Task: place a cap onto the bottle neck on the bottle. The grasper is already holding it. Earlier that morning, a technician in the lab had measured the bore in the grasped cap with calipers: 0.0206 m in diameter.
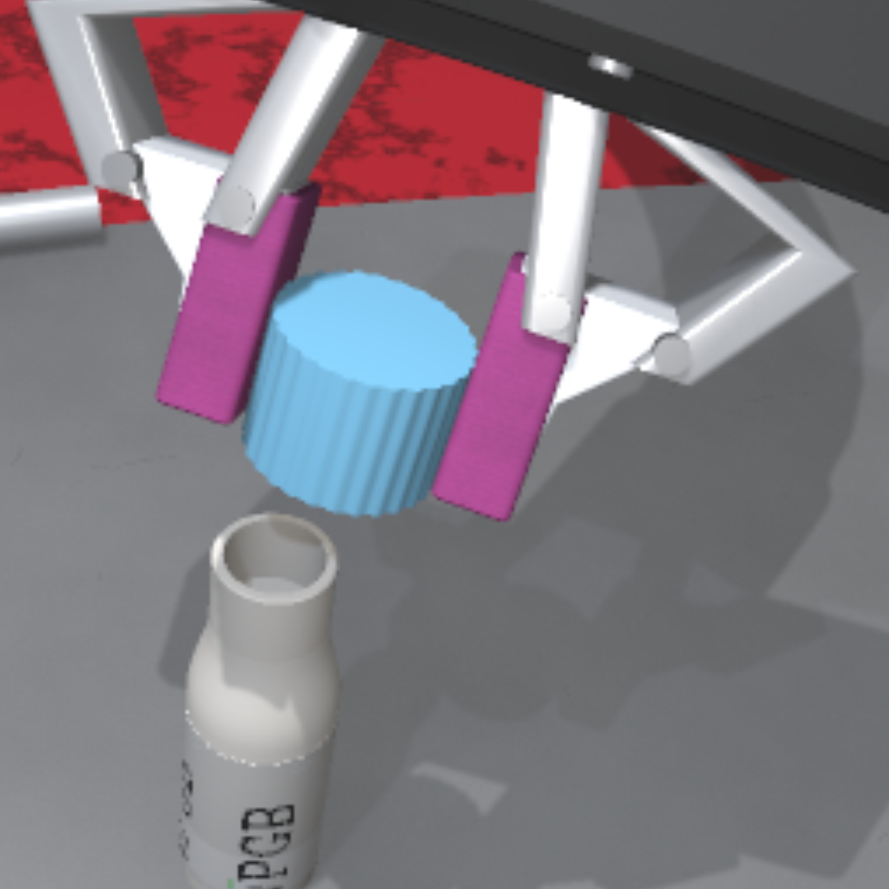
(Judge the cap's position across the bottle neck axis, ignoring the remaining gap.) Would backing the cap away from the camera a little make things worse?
No
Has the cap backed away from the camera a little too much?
No
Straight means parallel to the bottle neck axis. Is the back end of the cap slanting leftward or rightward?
It slants rightward.
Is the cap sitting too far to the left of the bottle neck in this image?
No
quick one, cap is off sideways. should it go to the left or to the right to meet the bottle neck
to the left
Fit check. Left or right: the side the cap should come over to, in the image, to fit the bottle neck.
Left
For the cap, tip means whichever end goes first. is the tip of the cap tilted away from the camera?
no
